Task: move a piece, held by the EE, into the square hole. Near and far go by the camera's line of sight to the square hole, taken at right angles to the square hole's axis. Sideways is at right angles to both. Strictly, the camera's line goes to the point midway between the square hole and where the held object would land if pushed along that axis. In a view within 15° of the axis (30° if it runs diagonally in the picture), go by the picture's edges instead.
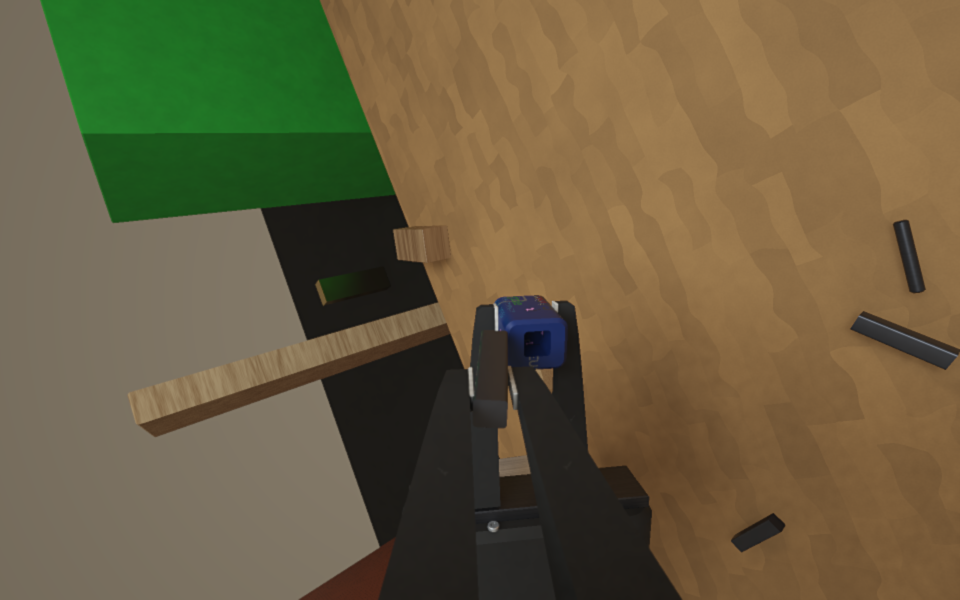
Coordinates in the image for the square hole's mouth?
(537, 343)
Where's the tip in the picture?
(494, 341)
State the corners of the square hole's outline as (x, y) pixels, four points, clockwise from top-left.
(524, 331), (551, 330), (550, 355), (523, 357)
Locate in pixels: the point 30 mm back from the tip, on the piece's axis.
(491, 392)
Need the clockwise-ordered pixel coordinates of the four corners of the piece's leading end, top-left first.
(481, 329), (508, 330), (507, 353), (480, 352)
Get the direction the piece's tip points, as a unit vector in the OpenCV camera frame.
[0.06, -0.42, 0.91]
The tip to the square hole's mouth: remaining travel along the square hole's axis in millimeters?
1.8 mm
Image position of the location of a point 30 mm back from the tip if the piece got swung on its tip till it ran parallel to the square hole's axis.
(508, 380)
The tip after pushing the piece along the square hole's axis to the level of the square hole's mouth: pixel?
(493, 340)
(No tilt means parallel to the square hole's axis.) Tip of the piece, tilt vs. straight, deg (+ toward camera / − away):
3°
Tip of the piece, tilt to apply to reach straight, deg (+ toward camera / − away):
-3°
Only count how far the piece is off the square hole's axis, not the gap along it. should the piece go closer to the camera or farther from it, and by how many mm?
farther from the camera, 9.1 mm
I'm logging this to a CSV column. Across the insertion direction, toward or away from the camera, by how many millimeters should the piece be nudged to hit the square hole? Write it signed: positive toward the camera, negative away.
-9.1
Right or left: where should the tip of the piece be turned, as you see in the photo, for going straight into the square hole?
left
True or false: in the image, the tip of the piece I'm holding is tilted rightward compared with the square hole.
True
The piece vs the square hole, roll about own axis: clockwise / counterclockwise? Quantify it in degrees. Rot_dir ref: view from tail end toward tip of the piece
Clockwise, 2°
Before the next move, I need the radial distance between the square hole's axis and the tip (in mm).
16.6 mm
